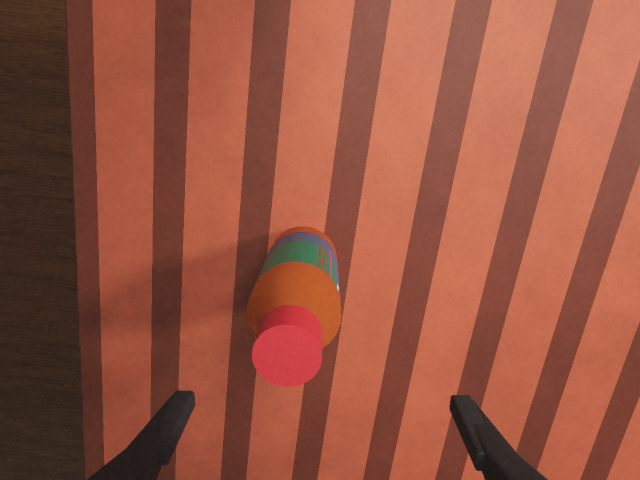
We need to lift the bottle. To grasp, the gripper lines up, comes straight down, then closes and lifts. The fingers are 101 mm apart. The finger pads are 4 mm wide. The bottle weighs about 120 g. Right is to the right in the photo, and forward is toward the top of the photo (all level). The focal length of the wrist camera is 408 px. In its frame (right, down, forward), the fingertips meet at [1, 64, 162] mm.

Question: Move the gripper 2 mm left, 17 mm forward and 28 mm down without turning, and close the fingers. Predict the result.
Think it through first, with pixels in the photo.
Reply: Open fingertips: [205, 325] and [429, 328]
Their height above the table: 98 mm
Way in: clear.
The fingers overlap it by 23 mm from their tips.
Width at the pads: 34 mm
Once gripped, the pads press on it about 15° from head-on.
Weight: about 120 g
Center of mass: [298, 288], 1 mm horizontally from the middle of where it's gripped
The pads can hold that.
Answer: It's held firmly, and lifts cleanly.

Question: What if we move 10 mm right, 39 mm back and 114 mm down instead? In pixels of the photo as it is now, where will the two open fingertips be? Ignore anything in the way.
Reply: [264, 339] and [410, 341]

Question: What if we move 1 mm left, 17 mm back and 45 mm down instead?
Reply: [222, 370] and [419, 374]
